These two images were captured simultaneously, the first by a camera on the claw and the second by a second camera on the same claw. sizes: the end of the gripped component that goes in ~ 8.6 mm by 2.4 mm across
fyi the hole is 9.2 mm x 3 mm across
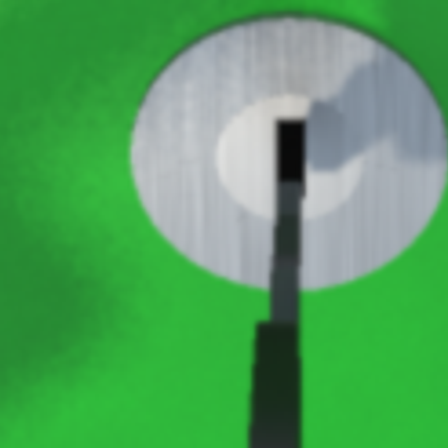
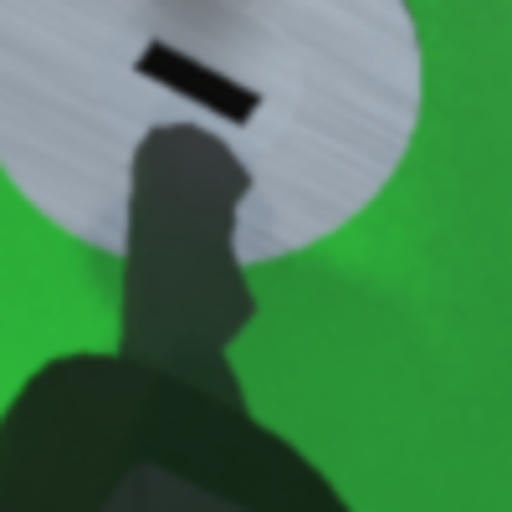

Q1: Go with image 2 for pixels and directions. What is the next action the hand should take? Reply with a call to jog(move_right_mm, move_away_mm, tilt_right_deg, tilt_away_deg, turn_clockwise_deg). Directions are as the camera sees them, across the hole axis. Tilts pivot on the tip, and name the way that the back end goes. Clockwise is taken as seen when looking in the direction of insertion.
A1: jog(-0.1, -0.2, 0, 0, 0)
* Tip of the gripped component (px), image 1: (289, 198)
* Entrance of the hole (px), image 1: (289, 158)
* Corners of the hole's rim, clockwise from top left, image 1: (274, 118), (305, 118), (305, 198), (275, 198)
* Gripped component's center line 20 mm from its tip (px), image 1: (283, 335)
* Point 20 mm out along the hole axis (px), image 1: (285, 285)
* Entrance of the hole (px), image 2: (198, 82)
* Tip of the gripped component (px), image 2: (197, 142)
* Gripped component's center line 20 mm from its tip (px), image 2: (191, 333)
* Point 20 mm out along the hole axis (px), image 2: (192, 260)
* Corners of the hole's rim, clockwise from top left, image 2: (153, 37), (265, 96), (242, 127), (131, 68)
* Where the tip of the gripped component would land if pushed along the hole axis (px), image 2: (199, 84)
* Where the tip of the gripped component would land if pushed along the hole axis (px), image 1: (291, 157)

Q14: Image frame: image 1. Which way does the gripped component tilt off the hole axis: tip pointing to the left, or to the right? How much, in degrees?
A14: 0 degrees

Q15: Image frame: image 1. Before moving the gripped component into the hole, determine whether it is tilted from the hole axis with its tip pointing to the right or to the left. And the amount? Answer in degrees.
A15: 0 degrees
